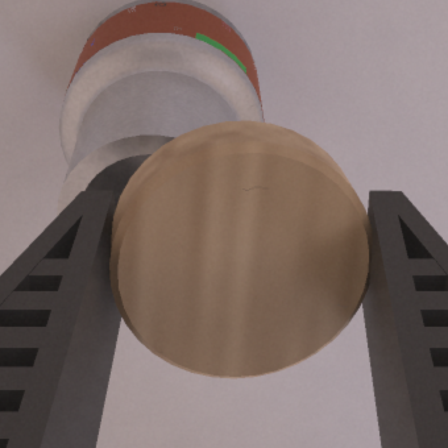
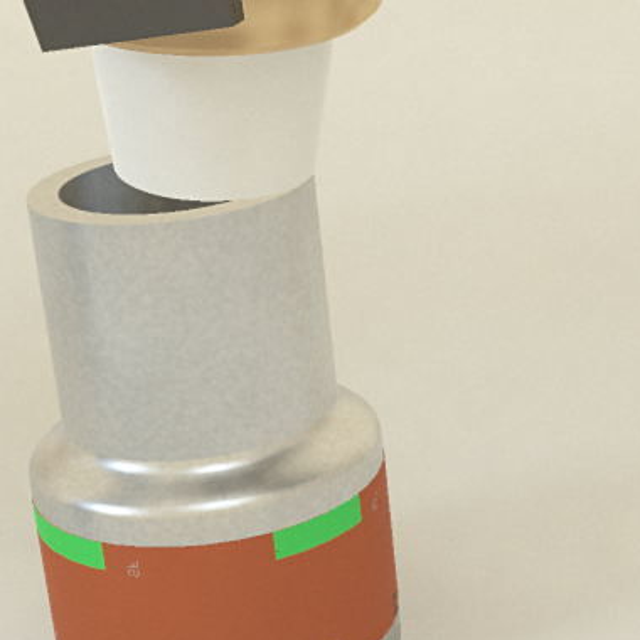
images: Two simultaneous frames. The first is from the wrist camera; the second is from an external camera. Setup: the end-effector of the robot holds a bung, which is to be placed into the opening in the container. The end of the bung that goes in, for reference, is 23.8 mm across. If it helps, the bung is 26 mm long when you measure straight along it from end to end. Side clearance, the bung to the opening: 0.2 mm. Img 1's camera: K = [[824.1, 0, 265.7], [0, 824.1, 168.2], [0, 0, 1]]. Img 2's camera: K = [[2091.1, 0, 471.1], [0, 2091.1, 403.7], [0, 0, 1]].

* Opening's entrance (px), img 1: (153, 220)
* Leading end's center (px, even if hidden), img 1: (224, 187)
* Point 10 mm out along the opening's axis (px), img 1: (150, 255)
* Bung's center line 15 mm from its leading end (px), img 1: (235, 231)
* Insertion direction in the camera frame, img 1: [-0.06, -0.48, 0.88]
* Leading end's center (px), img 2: (216, 162)
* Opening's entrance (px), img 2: (170, 180)
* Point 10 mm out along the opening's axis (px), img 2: (158, 89)
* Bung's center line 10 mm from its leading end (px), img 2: (213, 67)
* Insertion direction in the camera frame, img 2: [0.07, 0.92, 0.38]
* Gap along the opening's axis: 5.1 mm
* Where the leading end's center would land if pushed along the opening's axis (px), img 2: (222, 210)
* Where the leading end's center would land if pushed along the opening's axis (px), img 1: (224, 171)

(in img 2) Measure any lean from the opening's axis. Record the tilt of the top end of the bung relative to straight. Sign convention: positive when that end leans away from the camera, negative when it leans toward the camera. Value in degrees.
-7°

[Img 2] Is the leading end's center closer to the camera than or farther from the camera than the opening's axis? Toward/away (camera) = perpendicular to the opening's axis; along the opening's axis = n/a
Closer

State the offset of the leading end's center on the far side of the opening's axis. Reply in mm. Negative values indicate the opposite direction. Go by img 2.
-13.5
